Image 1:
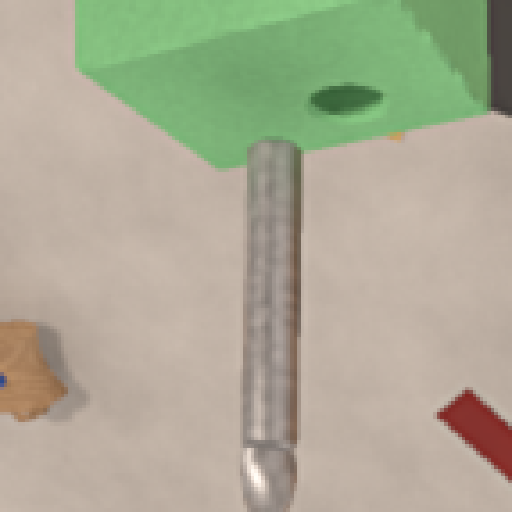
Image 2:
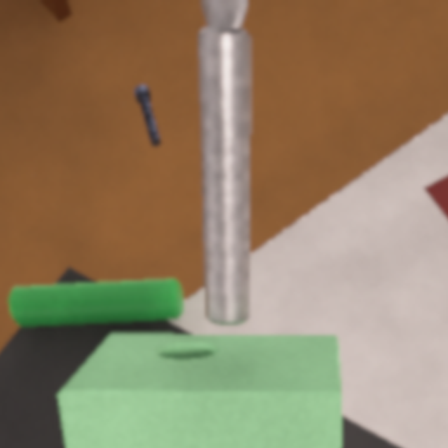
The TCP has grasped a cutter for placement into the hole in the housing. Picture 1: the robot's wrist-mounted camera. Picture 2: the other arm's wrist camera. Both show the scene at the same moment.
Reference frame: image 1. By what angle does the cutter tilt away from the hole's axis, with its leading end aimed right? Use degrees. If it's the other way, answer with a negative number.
2
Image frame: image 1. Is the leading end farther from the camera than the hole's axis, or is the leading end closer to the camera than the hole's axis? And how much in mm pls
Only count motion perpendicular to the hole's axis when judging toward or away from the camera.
closer, 1 mm
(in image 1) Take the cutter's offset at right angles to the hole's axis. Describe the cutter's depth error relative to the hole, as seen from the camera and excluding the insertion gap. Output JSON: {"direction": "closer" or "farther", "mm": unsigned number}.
{"direction": "closer", "mm": 1}
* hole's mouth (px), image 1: (347, 105)
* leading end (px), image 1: (275, 147)
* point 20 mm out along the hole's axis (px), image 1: (352, 315)
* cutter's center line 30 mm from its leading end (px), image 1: (269, 471)
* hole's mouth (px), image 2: (186, 350)
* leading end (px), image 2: (227, 320)
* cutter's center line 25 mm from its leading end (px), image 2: (224, 66)
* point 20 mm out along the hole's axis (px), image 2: (173, 168)
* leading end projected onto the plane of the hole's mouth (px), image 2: (229, 359)
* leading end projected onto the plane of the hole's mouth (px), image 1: (274, 100)
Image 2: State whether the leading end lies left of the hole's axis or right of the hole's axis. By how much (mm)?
right, 5 mm
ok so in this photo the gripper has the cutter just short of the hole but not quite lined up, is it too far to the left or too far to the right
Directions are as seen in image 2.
too far to the right
